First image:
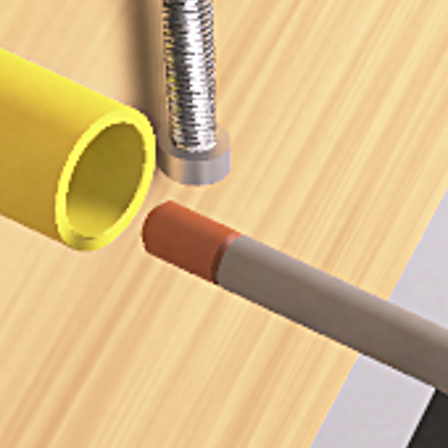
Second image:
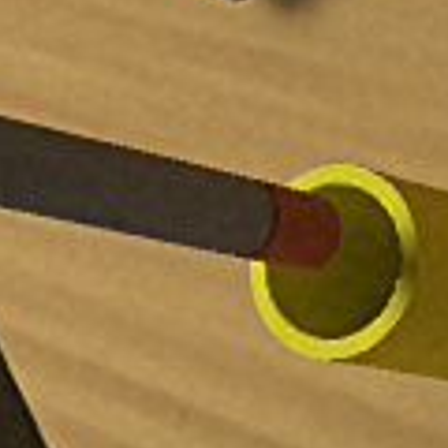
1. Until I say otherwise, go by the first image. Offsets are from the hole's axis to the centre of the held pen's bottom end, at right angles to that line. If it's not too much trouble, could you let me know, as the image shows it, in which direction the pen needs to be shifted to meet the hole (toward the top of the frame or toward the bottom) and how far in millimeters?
Toward the top of the frame, 2.5 mm

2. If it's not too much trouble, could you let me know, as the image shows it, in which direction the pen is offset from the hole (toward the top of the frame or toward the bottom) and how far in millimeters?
Toward the bottom of the frame, 2.5 mm

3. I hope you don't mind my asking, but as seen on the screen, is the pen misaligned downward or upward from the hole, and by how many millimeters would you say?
Downward, 2.5 mm

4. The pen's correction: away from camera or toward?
Toward the camera.

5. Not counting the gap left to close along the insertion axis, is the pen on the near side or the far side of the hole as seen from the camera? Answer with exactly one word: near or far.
far
